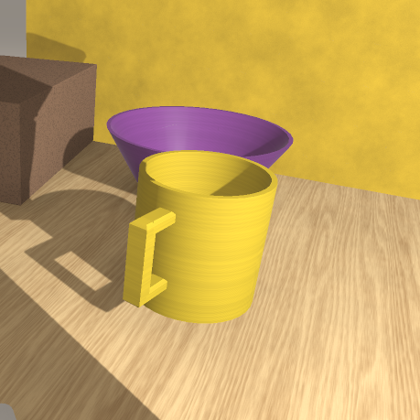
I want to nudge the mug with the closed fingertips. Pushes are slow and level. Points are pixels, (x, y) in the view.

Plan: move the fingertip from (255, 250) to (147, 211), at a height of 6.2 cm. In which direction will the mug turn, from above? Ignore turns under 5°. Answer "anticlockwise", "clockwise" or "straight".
clockwise

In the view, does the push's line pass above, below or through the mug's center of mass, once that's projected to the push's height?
Below it

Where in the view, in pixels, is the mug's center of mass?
(191, 244)

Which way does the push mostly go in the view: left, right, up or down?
left
